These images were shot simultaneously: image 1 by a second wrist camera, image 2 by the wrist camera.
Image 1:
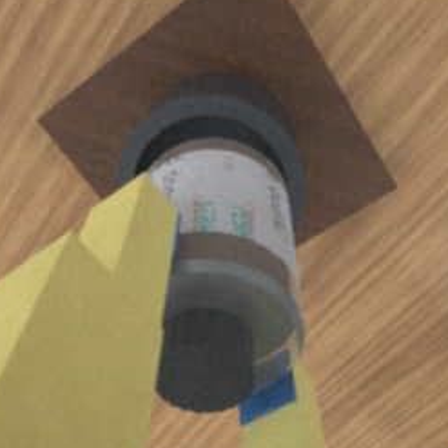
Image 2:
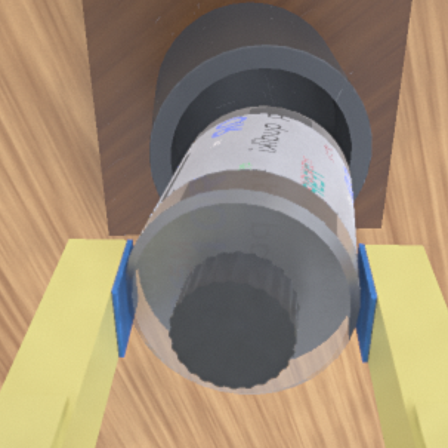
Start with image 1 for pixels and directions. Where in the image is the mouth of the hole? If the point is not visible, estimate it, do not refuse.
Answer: (209, 194)
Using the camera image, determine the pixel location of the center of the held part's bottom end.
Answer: (213, 204)
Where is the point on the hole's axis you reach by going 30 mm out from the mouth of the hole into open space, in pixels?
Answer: (202, 226)
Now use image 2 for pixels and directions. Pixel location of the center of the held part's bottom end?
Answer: (265, 188)
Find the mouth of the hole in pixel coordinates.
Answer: (261, 158)
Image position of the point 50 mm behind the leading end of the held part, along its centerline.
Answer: (247, 269)
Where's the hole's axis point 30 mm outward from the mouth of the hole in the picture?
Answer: (272, 204)
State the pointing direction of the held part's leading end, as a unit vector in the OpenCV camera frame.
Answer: [0.11, -0.46, 0.88]
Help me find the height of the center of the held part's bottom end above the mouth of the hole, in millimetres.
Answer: 14 mm
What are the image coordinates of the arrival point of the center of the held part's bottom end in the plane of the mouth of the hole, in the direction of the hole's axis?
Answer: (261, 167)
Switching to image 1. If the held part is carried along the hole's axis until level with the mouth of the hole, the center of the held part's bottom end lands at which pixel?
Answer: (216, 190)
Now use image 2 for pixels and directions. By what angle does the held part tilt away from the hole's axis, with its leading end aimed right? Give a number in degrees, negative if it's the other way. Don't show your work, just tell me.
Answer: 9
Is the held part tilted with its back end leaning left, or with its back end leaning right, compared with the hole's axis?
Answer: Left
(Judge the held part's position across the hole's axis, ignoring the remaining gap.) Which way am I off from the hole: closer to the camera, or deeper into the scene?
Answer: Deeper into the scene.
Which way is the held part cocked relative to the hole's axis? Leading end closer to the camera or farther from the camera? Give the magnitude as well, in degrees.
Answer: Farther, 7°
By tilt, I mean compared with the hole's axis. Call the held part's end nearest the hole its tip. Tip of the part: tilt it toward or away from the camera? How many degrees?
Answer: Toward, 7°
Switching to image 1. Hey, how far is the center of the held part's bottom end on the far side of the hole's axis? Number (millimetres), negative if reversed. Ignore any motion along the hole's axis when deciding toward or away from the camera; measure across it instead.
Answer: -2
